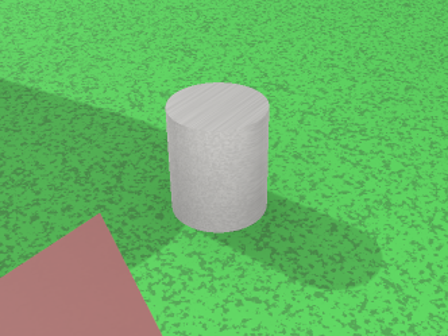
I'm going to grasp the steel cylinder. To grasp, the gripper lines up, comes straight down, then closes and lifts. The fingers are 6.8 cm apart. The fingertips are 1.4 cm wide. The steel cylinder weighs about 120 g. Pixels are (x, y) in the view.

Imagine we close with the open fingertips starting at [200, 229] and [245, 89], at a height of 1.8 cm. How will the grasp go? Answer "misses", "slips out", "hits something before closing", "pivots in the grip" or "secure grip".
secure grip
